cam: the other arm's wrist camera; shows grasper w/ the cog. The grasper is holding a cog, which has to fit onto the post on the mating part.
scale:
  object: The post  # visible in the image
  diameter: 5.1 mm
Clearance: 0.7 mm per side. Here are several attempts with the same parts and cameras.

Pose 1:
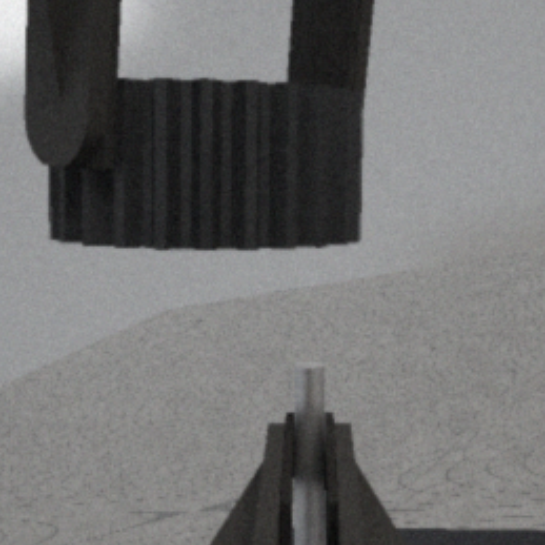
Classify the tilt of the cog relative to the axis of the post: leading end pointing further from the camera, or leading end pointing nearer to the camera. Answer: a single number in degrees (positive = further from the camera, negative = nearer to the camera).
+0.4

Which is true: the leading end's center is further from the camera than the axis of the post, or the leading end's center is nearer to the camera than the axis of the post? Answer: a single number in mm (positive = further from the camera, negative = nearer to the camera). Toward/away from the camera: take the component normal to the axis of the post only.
-26.7

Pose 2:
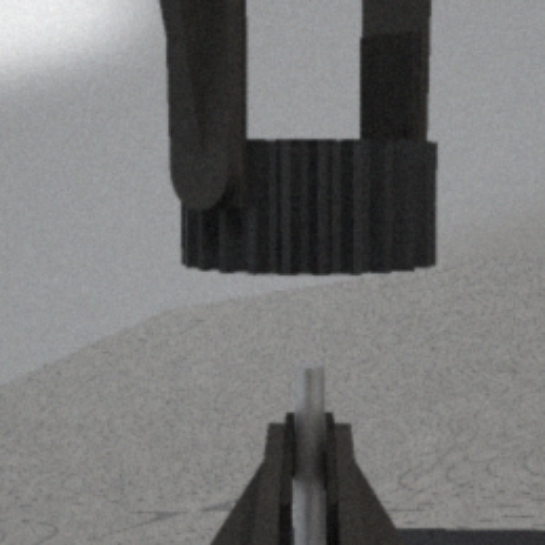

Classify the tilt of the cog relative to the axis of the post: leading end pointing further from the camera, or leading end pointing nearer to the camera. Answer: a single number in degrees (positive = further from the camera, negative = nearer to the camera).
0.0

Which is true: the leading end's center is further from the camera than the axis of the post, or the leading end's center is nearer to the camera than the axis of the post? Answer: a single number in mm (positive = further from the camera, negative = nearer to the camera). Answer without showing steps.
0.0

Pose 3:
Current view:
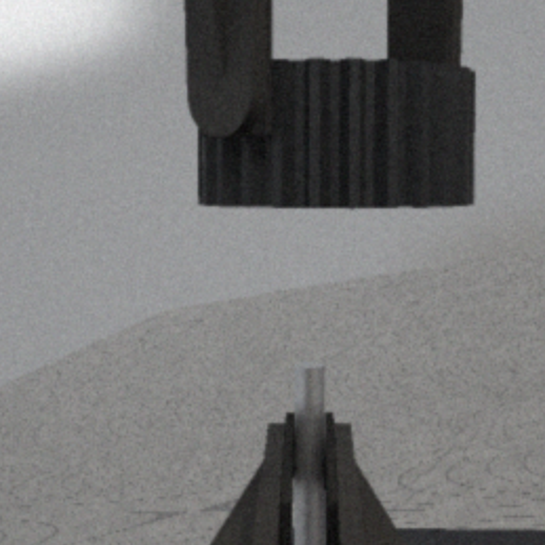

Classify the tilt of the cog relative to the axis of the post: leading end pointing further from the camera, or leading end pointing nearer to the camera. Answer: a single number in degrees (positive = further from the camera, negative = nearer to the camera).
0.0

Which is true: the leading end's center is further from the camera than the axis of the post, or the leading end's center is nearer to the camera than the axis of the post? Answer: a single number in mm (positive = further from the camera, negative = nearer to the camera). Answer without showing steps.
-11.4

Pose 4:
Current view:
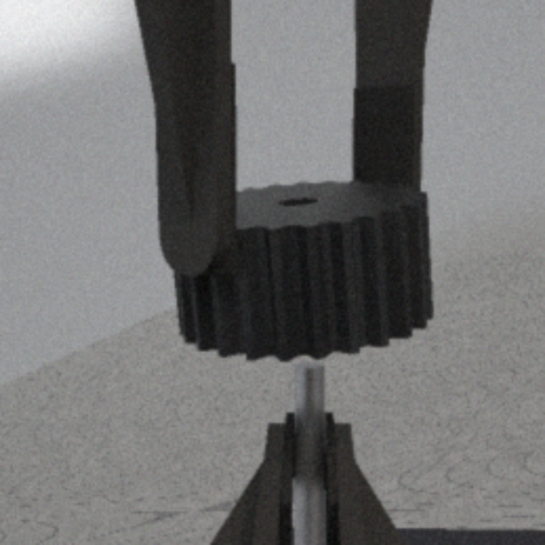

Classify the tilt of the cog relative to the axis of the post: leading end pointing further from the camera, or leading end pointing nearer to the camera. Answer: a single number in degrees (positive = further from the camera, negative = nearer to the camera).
+8.1

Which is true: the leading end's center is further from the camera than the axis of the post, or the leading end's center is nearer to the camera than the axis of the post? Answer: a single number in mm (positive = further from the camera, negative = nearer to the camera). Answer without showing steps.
-0.4

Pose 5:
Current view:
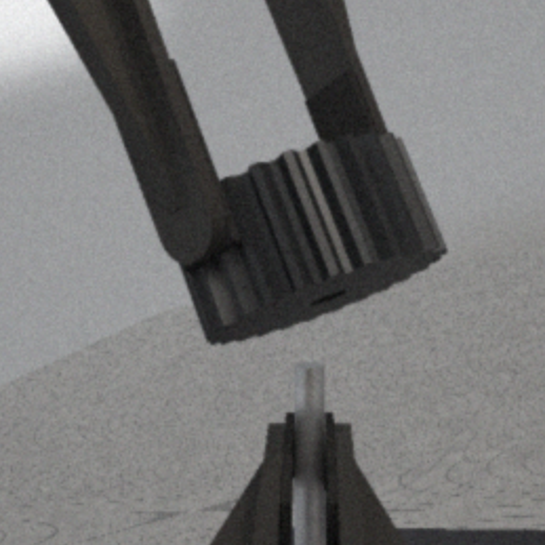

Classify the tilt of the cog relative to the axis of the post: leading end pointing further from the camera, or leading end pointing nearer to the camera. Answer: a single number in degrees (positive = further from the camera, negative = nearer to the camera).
-15.7

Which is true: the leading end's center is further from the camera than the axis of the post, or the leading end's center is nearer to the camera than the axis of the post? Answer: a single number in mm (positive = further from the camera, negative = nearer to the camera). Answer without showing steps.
-2.4

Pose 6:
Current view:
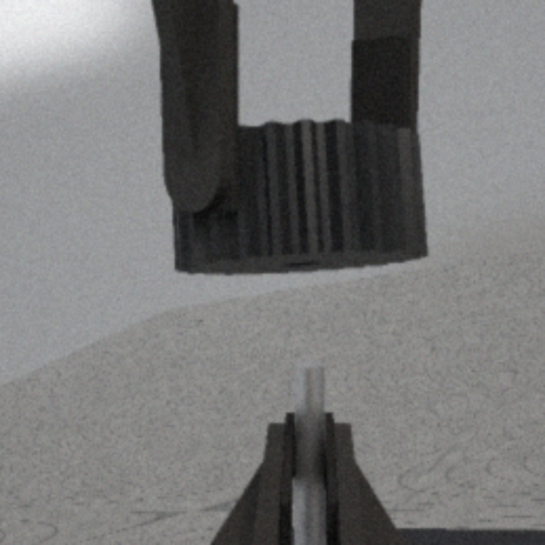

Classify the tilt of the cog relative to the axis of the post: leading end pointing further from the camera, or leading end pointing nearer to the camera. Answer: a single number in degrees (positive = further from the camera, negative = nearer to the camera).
-9.8

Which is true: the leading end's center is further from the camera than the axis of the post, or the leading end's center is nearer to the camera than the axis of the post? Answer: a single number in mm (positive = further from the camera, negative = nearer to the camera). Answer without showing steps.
+0.7

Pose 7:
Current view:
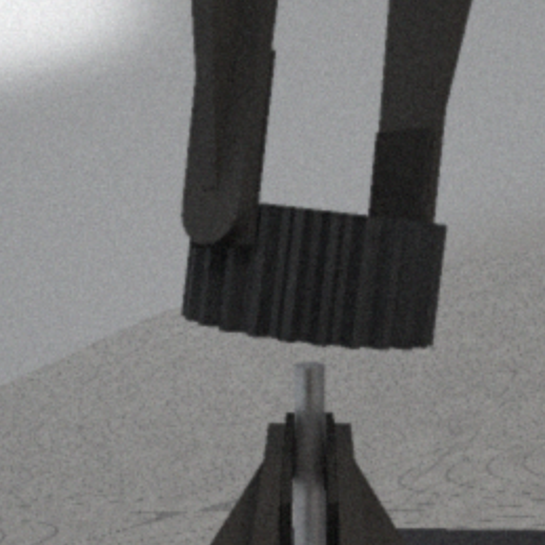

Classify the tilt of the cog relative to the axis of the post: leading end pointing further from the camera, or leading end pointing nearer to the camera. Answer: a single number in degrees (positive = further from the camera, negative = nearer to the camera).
-2.2

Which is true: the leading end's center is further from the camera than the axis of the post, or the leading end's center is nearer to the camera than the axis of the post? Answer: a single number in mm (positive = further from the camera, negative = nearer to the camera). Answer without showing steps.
+0.1

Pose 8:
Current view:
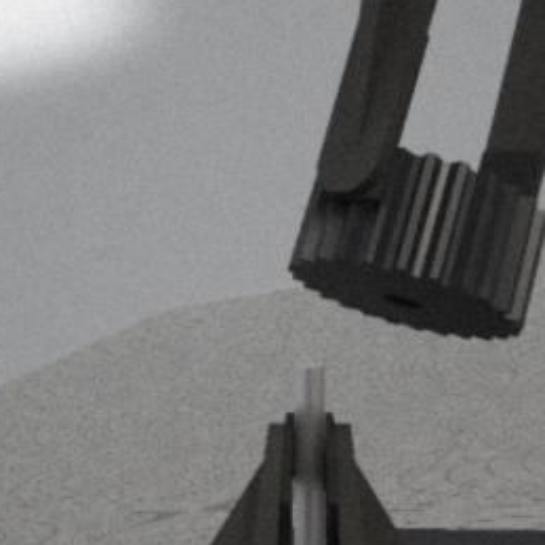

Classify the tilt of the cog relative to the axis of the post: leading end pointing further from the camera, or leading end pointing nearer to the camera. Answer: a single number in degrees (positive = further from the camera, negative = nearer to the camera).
-20.5

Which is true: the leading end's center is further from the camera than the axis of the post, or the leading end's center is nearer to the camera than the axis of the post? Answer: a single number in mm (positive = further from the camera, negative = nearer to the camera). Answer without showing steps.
+7.9
